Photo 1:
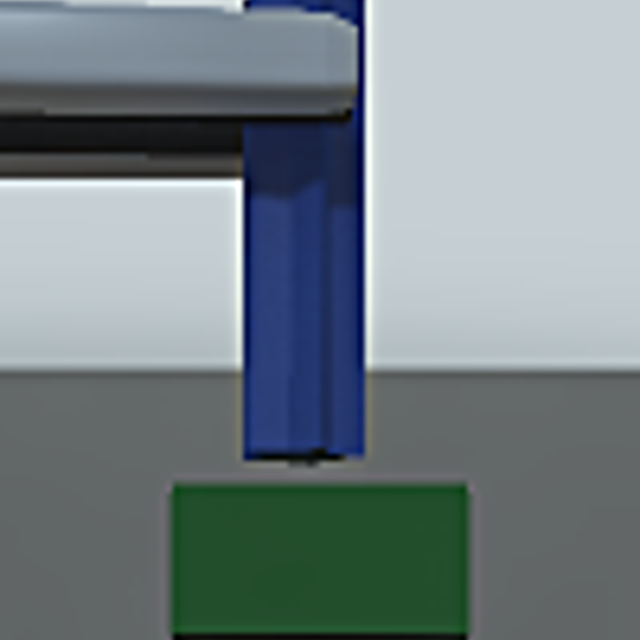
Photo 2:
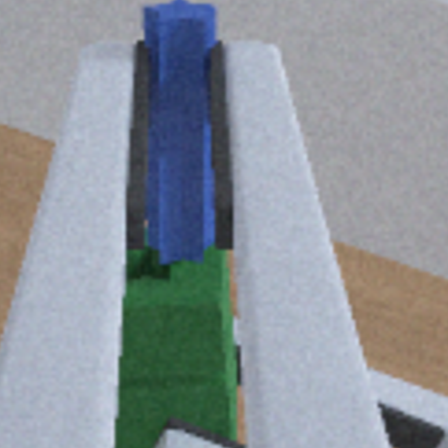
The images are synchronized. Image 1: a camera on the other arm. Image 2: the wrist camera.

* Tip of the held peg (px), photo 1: [297, 456]
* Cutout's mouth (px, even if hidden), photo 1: [319, 511]
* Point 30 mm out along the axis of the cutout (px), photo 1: [319, 37]
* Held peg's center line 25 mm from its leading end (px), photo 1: [298, 40]
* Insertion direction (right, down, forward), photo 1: [0.00, 1.00, -0.08]
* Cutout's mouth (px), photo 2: [146, 264]
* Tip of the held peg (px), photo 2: [180, 249]
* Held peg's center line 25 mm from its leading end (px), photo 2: [180, 38]
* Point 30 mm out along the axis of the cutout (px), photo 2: [120, 13]
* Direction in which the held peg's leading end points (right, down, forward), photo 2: [-0.01, 0.91, 0.42]
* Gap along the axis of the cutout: 2.5 mm
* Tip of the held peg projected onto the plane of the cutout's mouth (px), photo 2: [182, 268]
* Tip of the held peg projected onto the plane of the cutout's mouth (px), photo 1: [297, 498]
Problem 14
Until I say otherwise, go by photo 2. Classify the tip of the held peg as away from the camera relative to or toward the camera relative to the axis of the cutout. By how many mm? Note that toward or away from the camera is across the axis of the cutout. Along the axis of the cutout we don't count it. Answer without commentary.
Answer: Toward, 1.8 mm
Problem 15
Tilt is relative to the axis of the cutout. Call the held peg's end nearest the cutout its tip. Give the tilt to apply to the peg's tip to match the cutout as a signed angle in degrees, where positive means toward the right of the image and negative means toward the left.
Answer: +5°
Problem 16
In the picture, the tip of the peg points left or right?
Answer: left
